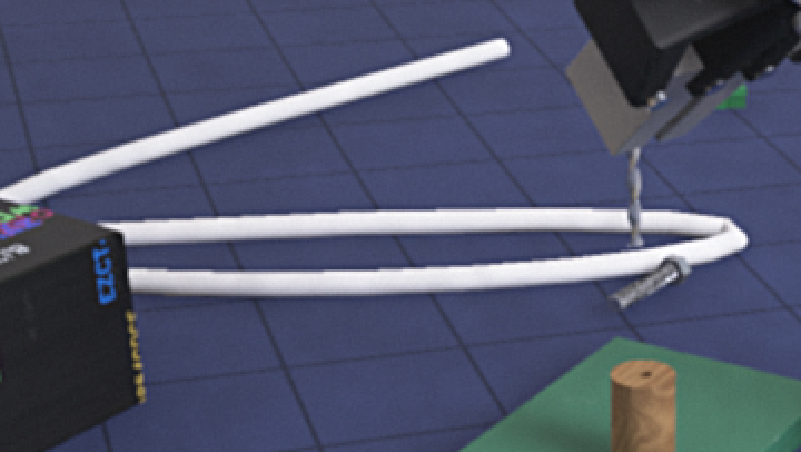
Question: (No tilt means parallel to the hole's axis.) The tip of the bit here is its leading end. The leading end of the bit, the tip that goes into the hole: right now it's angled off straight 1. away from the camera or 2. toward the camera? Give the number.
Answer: 1

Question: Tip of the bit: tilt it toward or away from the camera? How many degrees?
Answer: Toward, 6°

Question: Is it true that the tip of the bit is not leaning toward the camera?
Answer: Yes

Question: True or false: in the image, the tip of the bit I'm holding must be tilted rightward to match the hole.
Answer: False

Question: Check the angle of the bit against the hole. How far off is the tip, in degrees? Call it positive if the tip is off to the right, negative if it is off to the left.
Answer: +2°

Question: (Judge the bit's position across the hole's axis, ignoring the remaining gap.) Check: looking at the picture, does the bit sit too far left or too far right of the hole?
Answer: Too far left

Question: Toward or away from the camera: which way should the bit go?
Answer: Away from the camera

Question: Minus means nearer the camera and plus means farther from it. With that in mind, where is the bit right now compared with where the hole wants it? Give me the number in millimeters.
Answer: -2.2 mm
